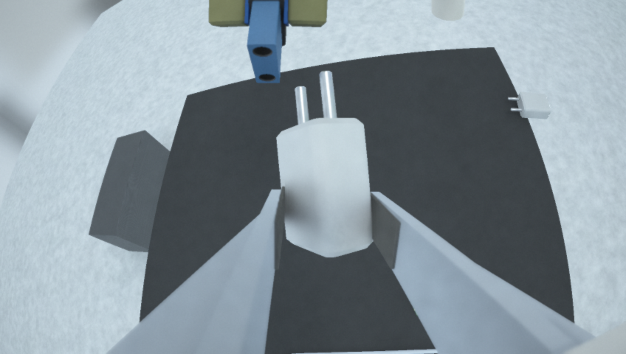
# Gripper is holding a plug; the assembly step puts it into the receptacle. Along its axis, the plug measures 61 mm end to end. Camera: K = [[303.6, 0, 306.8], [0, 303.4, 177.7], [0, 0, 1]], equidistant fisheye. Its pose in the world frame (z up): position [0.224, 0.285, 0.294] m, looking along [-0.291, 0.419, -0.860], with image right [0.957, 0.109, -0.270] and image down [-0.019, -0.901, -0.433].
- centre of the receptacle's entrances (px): (264, 65)
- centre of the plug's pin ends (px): (311, 80)
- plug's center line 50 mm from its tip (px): (325, 216)
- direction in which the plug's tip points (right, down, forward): [-0.09, -1.00, -0.03]
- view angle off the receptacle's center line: 61.5°
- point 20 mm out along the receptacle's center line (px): (261, 119)
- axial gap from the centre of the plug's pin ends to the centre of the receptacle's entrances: 2 mm
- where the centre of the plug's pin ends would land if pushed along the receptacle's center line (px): (312, 76)

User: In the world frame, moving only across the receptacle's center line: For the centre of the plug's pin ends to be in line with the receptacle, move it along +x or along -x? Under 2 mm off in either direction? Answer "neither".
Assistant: -x

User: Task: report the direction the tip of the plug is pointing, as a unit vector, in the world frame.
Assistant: [-0.06, 0.87, 0.48]

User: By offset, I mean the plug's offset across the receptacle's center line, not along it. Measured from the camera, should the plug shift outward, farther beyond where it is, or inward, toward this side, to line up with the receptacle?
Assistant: Inward

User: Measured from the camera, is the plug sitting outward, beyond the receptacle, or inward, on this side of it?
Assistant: Outward

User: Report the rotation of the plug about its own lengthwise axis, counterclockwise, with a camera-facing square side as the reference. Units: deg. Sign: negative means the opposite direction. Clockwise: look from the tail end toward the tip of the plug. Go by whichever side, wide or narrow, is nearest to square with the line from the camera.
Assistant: -30.5

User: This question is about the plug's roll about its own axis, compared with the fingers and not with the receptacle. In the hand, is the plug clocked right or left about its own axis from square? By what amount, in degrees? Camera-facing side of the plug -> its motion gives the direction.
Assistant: right, 25.9°

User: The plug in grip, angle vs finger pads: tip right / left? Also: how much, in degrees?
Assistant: left, 6.9°

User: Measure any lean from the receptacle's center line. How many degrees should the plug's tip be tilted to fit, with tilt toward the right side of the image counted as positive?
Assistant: 7.3°

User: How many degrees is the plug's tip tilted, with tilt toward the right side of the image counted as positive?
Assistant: -7.3°

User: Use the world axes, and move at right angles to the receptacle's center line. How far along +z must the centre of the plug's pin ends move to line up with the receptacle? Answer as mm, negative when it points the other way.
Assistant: 12

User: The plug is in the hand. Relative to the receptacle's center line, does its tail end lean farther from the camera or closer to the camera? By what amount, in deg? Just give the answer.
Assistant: farther, 9.0°

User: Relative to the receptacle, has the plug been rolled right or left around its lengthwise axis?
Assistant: right

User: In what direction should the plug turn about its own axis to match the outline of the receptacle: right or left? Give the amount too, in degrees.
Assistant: left, 25.3°
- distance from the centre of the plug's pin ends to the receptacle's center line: 18 mm
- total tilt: 11.5°
